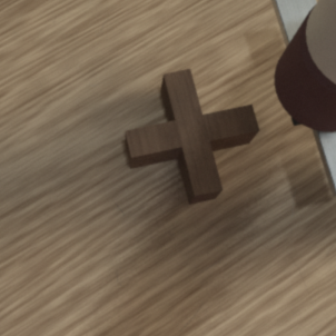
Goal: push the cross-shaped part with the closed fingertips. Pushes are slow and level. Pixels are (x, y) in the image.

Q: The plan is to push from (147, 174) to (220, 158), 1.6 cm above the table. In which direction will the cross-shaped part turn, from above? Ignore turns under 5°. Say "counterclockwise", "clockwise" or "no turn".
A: counterclockwise
